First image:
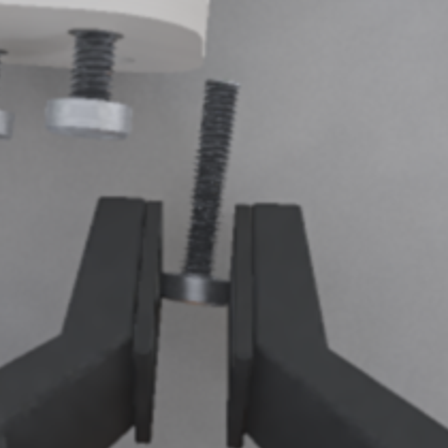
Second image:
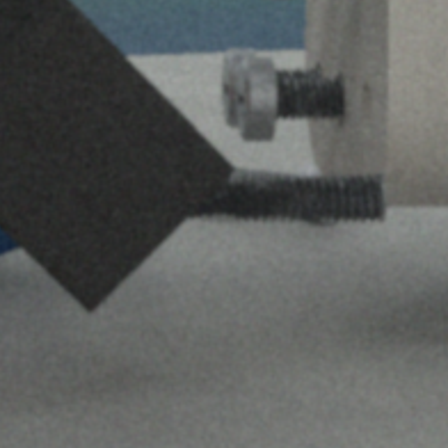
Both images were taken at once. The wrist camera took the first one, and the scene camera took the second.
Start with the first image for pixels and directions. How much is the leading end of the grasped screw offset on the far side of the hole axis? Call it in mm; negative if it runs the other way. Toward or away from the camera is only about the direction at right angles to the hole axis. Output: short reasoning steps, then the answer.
The first image: tip at [222, 82], hole at [110, 59]
The second image: tip at [383, 198], hole at [366, 111]
Let g be the gap along the axis, d the offset away from the first image's camera, and s the offset to the right in the first image
s ≈ 14.9 mm
In the first image it looks 1.7 mm out along the axis: 0.99 g + 0.16 d - 0.01 s = 1.7
In the second image it looks 8.4 mm across the axis (down is positive): 0.99 d + 0.14 s = 8.4
Solving: g = 0.8 mm, d = 6.4 mm
Answer: +6.4

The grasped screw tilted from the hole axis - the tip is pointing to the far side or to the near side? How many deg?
0°

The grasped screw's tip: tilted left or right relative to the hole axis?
Right

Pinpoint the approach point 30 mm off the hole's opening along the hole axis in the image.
[90, 294]

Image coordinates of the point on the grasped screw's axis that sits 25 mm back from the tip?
[198, 268]

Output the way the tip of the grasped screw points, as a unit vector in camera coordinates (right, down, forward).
[0.13, -0.99, 0.02]

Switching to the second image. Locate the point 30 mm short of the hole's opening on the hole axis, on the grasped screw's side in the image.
[77, 114]

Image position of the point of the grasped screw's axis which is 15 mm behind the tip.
[228, 199]

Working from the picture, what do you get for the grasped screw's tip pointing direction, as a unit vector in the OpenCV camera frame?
[1.00, 0.00, 0.06]

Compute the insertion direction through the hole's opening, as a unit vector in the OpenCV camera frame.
[0.99, -0.01, 0.11]

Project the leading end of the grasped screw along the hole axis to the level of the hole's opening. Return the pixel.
[392, 197]

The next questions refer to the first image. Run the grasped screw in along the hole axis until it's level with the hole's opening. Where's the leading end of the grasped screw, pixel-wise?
[223, 75]

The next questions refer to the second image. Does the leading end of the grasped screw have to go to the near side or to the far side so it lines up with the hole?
Far side
